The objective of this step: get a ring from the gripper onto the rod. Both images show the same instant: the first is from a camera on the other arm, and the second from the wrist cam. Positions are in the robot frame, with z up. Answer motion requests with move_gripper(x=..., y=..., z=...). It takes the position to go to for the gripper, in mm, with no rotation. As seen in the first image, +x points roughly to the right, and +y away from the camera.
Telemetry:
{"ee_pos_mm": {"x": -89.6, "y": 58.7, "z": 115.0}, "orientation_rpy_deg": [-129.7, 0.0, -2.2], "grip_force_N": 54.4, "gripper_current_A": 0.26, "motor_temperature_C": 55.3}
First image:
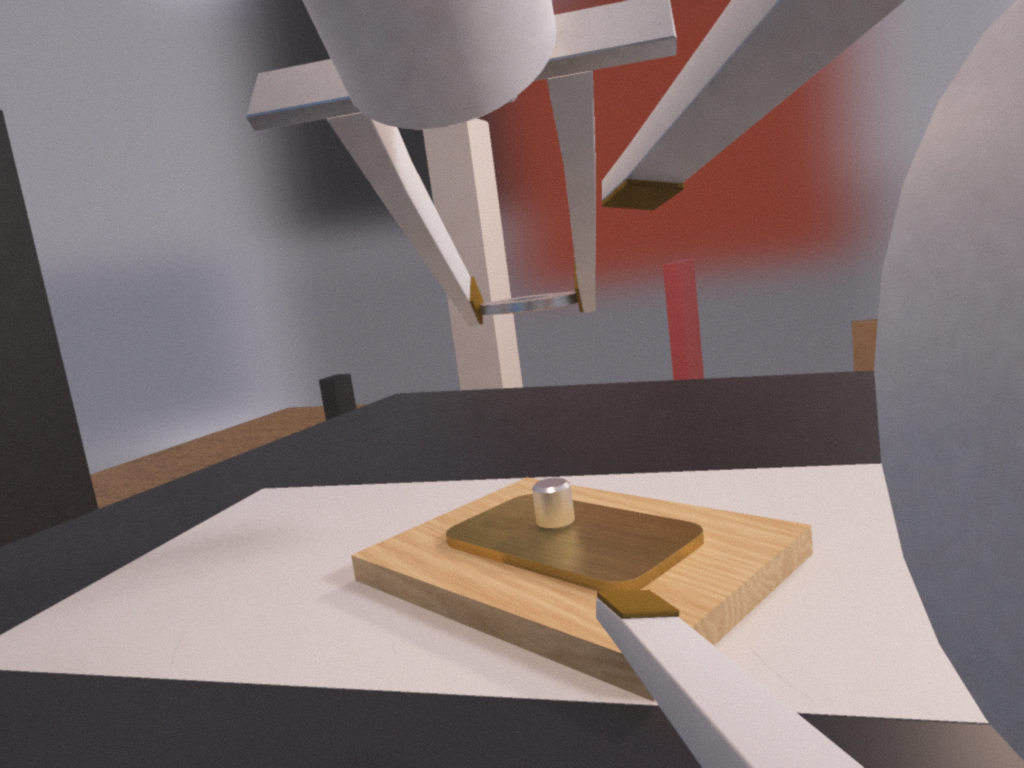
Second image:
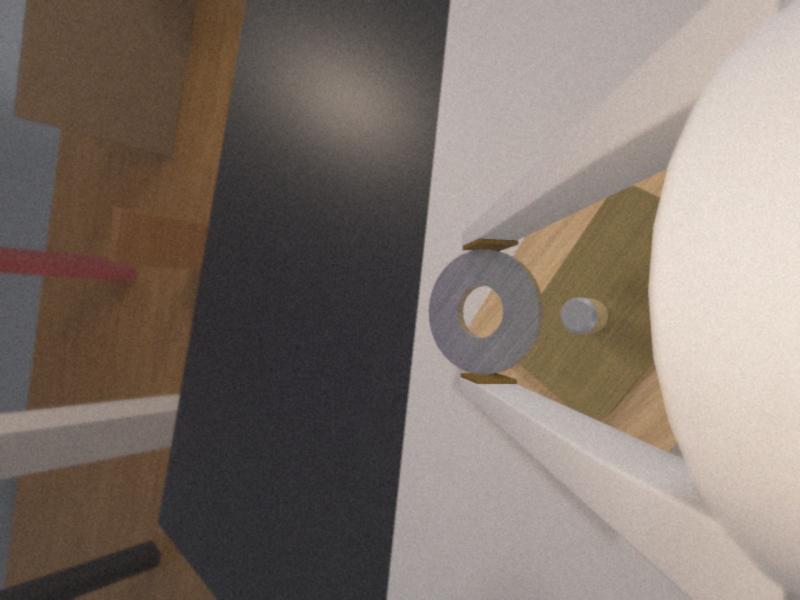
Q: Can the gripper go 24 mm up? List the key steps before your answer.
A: Now at {"x": -89.6, "y": 58.7, "z": 115.0}
Move by {"x": 0.0, "y": 0.0, "z": 24.0}
x: -89.6 + 0.0 = -89.6
y: 58.7 + 0.0 = 58.7
z: 115.0 + 24.0 = 139.0
Final answer: move_gripper(x=-89.6, y=58.7, z=139.0)
